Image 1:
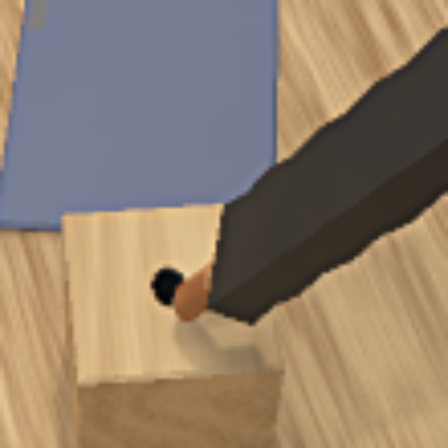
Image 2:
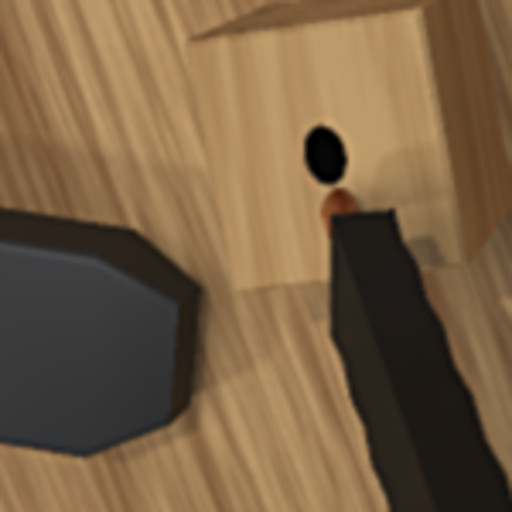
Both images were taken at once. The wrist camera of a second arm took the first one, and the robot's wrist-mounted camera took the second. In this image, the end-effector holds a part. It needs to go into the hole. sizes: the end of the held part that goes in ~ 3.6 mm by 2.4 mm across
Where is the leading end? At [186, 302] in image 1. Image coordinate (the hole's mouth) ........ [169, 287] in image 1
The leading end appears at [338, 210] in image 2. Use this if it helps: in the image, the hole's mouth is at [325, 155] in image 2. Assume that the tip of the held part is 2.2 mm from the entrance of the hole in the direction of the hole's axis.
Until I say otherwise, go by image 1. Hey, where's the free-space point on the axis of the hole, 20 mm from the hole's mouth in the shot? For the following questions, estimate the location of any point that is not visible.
[180, 116]

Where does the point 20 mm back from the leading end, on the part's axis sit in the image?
[314, 209]

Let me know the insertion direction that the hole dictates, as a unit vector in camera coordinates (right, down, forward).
[0.03, 0.54, 0.84]

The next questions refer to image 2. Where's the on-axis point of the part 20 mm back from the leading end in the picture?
[397, 371]

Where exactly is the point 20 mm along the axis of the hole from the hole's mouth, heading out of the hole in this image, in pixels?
[224, 233]

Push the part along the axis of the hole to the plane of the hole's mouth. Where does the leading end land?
[348, 202]

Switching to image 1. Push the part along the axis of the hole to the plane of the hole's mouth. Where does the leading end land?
[185, 319]

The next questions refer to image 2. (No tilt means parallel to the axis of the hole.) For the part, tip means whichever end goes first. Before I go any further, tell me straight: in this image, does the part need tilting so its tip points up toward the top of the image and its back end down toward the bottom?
No

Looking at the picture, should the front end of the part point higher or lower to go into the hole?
lower

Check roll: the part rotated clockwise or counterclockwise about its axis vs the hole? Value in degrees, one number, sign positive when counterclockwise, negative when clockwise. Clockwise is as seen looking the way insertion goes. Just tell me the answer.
-12

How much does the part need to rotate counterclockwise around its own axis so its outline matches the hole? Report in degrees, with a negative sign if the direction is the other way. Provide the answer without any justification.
12

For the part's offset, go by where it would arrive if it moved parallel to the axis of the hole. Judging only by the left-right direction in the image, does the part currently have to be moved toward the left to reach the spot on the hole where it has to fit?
Yes

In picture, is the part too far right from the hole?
Yes

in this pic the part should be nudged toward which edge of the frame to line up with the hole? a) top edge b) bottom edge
a

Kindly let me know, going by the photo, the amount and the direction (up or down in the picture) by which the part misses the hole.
Down, 3 mm

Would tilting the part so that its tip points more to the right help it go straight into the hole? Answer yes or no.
yes

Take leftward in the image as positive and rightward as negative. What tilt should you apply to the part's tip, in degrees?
-24°

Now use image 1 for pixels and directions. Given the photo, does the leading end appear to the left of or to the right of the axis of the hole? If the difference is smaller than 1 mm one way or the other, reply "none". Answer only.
Right
